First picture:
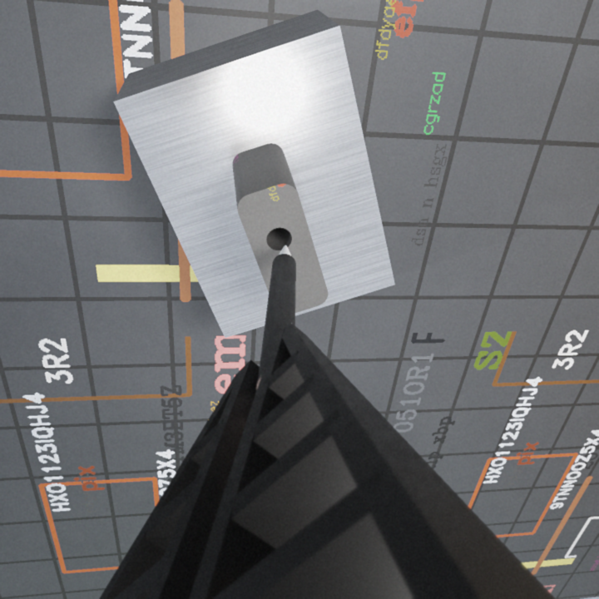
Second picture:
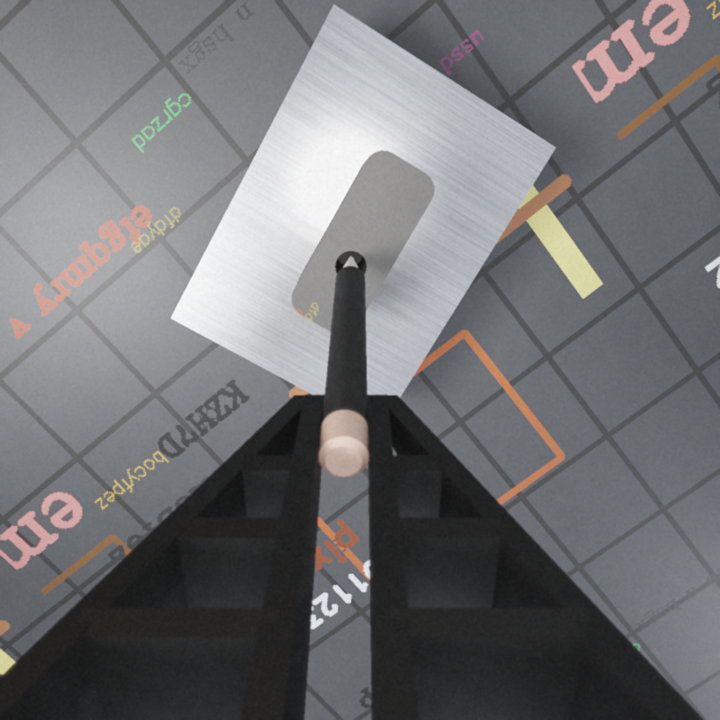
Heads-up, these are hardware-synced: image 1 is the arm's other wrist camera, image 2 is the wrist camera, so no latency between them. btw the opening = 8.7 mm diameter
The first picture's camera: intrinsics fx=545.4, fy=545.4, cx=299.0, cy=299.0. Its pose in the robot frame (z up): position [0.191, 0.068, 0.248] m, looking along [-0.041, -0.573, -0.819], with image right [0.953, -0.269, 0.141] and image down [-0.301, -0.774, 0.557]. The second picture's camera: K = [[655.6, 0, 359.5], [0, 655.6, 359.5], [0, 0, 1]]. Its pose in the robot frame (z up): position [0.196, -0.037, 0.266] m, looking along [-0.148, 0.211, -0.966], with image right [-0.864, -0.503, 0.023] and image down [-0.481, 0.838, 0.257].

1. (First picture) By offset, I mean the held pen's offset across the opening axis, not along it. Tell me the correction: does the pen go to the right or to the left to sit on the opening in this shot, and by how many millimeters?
To the left, 1.5 millimeters
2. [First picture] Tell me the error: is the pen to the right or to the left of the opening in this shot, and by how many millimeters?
To the right, 1.5 millimeters
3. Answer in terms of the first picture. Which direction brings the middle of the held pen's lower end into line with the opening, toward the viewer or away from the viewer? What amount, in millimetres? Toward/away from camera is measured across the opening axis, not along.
Toward, 2.3 mm
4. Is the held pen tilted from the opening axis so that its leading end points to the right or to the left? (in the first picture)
Right
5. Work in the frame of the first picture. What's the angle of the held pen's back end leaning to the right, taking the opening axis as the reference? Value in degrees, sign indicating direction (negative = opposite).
-6
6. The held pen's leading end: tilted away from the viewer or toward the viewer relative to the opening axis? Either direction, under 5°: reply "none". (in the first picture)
Away
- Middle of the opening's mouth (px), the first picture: (279, 239)
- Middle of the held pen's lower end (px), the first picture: (285, 246)
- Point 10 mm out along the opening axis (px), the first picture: (282, 253)
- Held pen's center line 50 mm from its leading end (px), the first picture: (281, 311)
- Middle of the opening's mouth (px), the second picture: (351, 266)
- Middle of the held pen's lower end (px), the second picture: (351, 257)
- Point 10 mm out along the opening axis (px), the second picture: (351, 271)
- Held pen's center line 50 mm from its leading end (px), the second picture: (348, 336)
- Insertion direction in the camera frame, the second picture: [-0.02, -0.26, 0.97]
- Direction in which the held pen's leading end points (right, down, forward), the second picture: [0.00, -0.46, 0.89]
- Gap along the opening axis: 1.7 mm
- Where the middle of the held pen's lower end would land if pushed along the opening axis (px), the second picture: (351, 256)
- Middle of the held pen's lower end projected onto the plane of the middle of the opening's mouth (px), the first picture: (284, 243)
